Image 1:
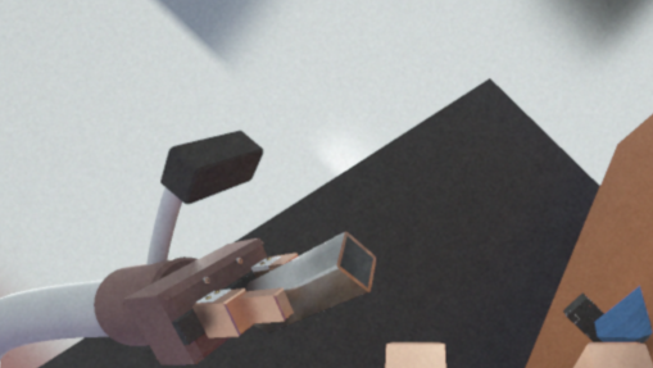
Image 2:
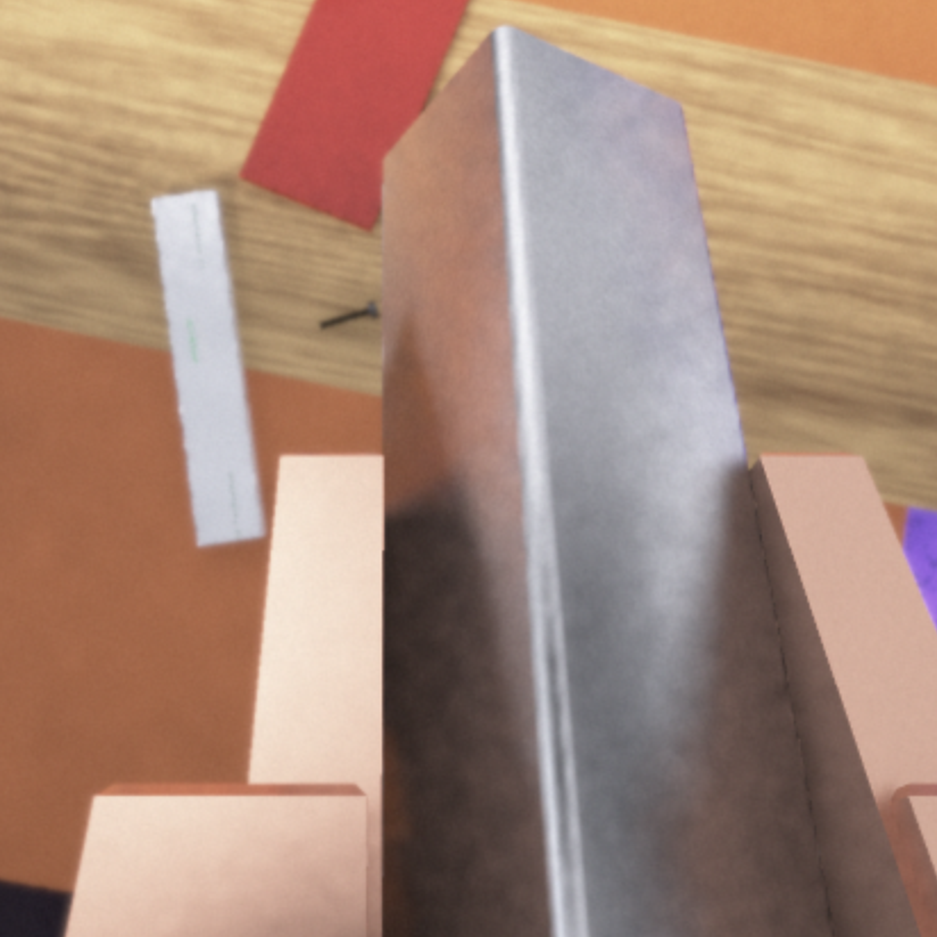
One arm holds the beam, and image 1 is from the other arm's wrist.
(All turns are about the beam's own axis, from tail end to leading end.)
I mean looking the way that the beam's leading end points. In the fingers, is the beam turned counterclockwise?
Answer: No
